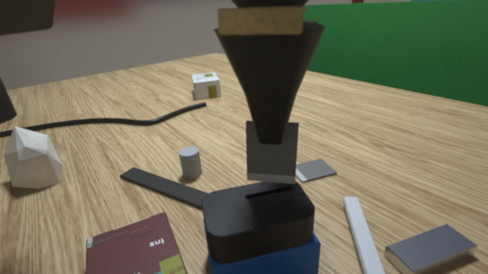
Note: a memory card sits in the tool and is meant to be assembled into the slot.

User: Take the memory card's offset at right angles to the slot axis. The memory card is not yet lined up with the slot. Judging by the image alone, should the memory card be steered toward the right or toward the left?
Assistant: Toward the left
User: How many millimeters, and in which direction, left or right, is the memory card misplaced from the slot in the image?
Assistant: 1.1 mm, right
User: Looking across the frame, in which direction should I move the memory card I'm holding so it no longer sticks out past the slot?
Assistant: To the left.
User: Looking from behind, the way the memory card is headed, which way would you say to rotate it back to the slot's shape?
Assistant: Counterclockwise.
